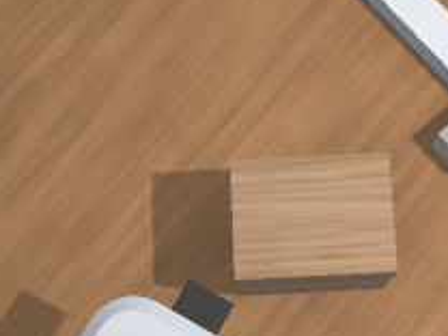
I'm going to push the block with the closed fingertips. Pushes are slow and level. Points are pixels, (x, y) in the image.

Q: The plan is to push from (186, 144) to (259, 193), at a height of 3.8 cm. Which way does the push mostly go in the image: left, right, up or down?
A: right

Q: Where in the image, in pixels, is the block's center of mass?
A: (311, 228)

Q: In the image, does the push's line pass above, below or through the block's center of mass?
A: Through it

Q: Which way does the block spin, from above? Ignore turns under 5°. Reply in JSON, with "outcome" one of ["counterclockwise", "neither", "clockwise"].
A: {"outcome": "neither"}
